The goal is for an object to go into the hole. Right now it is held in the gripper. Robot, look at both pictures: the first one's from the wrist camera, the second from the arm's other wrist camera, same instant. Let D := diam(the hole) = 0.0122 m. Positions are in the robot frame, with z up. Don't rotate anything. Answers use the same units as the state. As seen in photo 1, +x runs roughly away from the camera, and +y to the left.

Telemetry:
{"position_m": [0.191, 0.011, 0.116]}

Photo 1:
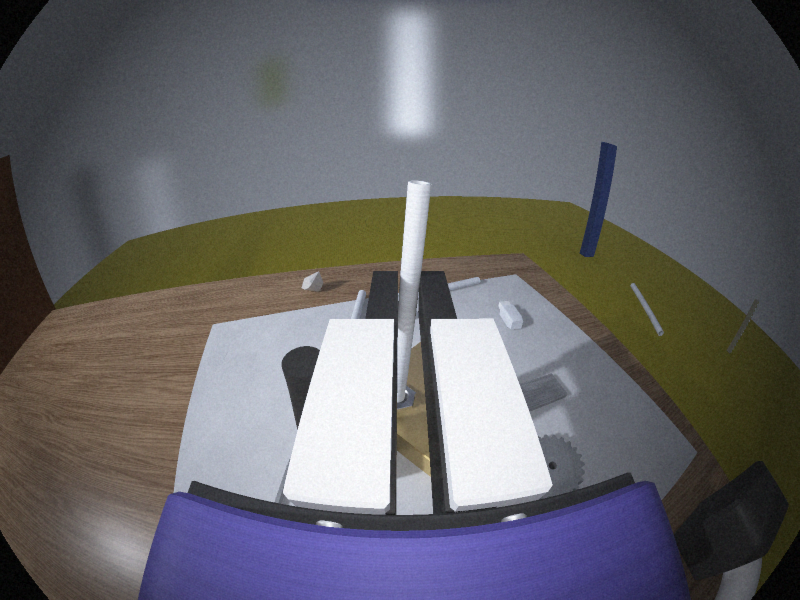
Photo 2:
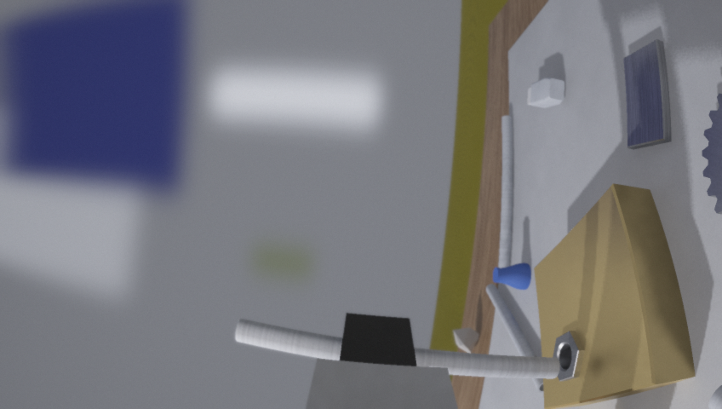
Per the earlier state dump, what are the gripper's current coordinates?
[0.191, 0.011, 0.116]
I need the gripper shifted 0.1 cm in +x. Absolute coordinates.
[0.192, 0.011, 0.116]
